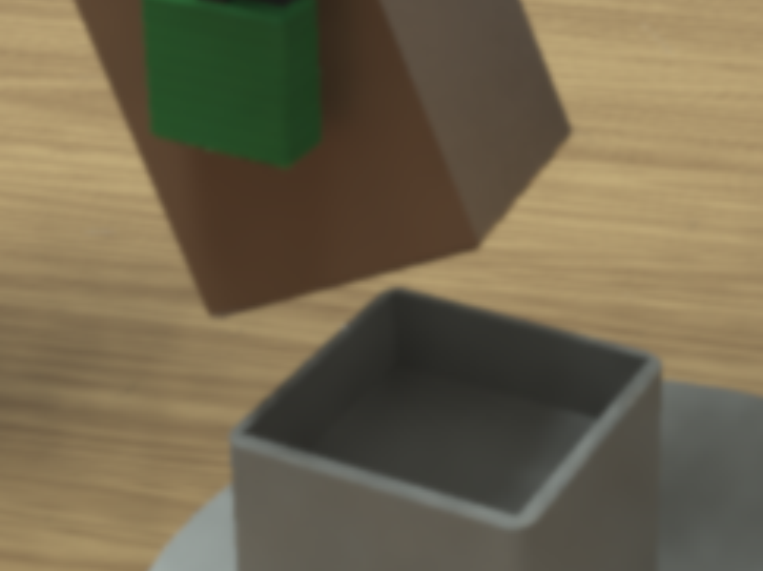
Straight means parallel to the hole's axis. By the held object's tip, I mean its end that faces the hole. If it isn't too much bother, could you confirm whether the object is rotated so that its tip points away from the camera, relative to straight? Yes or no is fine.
No
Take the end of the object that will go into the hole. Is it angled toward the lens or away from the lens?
Toward the lens
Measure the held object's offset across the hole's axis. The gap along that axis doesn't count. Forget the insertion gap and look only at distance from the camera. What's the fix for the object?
Move it toward the camera.
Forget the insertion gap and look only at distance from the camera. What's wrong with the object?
Too far from the camera.
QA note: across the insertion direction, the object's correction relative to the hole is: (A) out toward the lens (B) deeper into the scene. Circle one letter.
A
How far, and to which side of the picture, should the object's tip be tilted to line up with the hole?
20.5° to the left
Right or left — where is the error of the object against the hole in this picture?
Left
